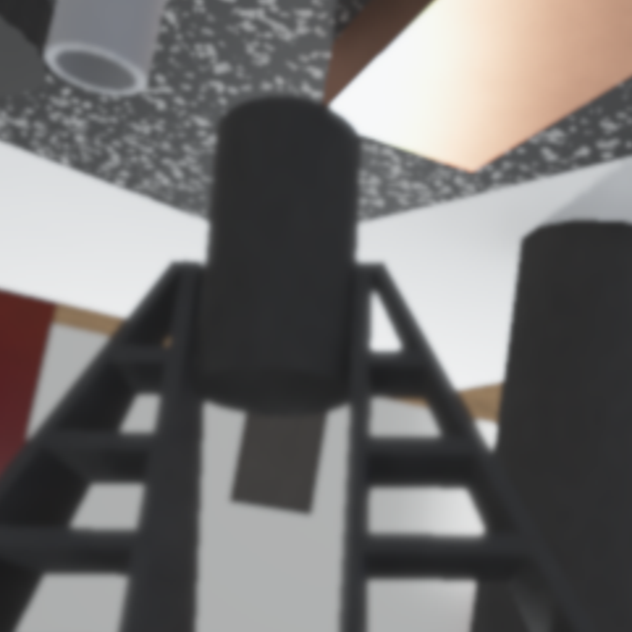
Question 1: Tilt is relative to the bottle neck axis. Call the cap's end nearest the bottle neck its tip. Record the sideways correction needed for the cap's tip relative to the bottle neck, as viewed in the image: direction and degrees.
Right, 5°

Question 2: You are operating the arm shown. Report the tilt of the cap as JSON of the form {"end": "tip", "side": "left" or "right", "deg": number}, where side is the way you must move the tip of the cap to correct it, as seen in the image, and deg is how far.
{"end": "tip", "side": "right", "deg": 5}

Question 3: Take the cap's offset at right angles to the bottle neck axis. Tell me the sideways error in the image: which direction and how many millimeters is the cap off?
Right, 22.1 mm

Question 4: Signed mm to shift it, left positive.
22.1 mm

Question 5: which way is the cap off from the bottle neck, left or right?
right

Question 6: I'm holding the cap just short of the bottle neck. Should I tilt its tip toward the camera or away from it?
Toward the camera.

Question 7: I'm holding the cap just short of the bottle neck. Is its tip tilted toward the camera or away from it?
Away from the camera.

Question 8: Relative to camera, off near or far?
Near

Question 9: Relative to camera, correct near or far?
Far

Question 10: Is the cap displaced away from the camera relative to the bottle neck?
No
